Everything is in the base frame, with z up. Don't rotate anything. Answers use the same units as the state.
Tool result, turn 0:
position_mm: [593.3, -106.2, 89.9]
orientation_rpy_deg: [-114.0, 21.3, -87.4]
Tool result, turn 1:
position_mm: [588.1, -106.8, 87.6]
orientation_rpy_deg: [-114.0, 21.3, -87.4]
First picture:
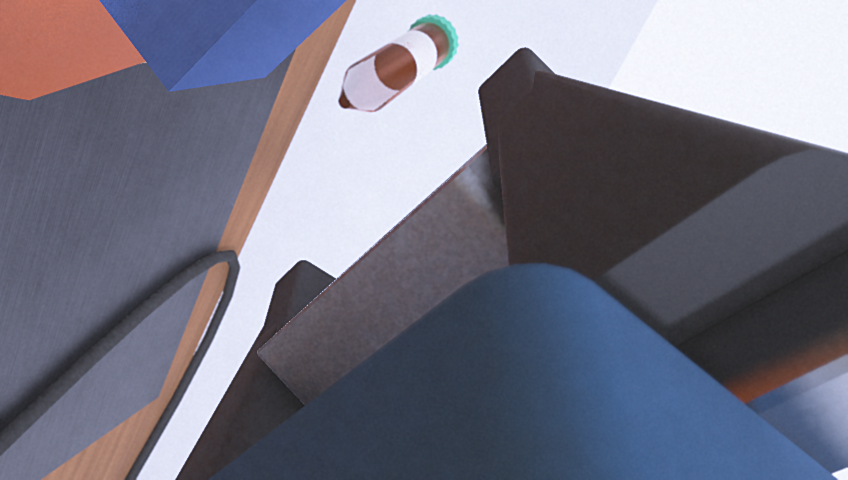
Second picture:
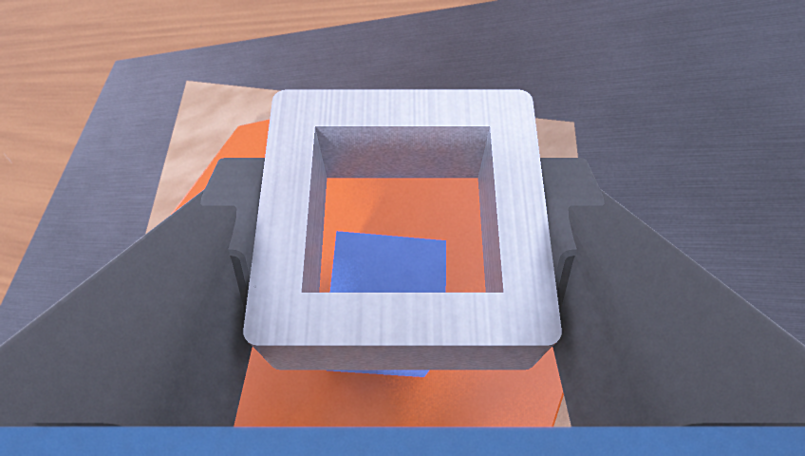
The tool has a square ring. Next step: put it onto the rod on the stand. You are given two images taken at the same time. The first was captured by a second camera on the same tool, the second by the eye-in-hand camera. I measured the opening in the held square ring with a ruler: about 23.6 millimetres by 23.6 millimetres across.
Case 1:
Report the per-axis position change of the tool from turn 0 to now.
[-5.2, -0.6, -2.3]
